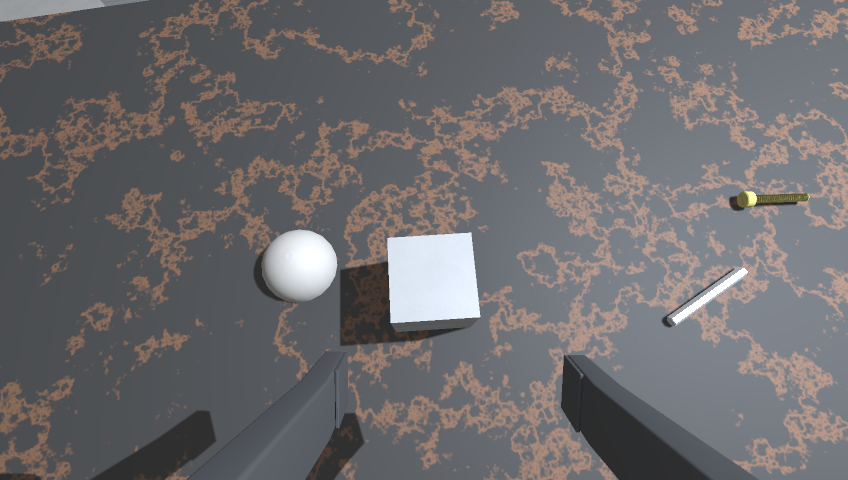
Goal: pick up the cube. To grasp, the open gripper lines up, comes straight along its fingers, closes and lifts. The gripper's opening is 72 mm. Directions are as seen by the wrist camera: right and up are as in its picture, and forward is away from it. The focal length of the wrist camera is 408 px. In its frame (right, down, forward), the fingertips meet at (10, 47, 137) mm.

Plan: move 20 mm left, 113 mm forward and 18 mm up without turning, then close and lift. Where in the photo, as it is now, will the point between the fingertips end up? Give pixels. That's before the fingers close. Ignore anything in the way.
(408, 286)

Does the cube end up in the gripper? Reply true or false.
false

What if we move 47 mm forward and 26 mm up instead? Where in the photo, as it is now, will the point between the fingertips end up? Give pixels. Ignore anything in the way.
(446, 287)

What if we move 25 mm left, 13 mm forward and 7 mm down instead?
(384, 386)
